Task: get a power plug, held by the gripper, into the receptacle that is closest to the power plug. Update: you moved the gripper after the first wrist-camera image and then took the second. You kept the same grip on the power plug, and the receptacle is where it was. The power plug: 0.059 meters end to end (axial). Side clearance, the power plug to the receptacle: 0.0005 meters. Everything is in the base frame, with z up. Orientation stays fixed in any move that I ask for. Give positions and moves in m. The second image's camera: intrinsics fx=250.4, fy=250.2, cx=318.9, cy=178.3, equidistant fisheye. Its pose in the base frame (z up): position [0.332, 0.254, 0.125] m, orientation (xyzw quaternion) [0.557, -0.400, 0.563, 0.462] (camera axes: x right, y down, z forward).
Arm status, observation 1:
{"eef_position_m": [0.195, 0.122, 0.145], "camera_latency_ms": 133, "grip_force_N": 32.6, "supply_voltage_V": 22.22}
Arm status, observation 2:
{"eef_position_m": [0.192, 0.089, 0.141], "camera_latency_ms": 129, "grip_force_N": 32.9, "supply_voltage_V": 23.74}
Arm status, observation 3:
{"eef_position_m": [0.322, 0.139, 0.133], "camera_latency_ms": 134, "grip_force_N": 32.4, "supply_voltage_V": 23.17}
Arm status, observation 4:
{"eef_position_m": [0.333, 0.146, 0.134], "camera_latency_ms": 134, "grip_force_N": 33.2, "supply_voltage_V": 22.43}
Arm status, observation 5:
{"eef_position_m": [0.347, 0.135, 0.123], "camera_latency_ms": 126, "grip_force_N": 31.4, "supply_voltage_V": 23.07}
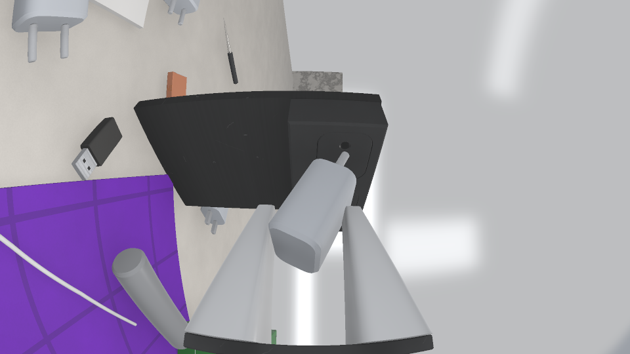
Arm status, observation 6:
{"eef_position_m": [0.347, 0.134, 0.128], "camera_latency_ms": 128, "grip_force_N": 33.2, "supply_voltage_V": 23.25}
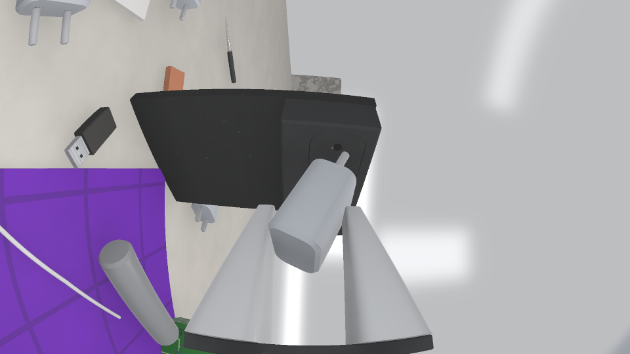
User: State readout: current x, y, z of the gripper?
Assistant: [0.347, 0.134, 0.128]
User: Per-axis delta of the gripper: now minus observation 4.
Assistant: [0.014, -0.012, -0.006]
